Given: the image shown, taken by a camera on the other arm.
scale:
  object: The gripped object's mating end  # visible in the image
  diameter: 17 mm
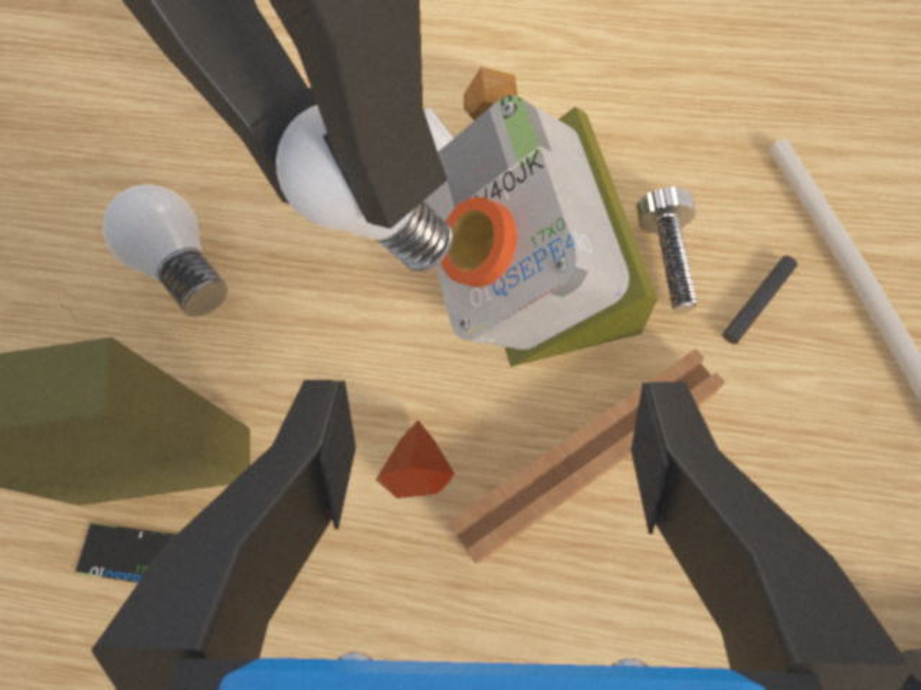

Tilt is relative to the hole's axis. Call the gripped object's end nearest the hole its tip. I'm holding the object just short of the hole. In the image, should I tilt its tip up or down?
Up
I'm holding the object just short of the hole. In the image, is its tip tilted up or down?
Down
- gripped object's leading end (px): (430, 248)
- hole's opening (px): (470, 240)
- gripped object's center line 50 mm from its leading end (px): (299, 130)
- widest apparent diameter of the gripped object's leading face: 55 px
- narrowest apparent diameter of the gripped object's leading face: 31 px
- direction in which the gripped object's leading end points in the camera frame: [0.58, 0.46, 0.67]
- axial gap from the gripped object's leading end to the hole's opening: 14 mm
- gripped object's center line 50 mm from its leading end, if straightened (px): (276, 202)
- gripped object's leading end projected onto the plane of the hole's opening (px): (464, 258)
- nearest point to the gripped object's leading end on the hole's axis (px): (436, 229)
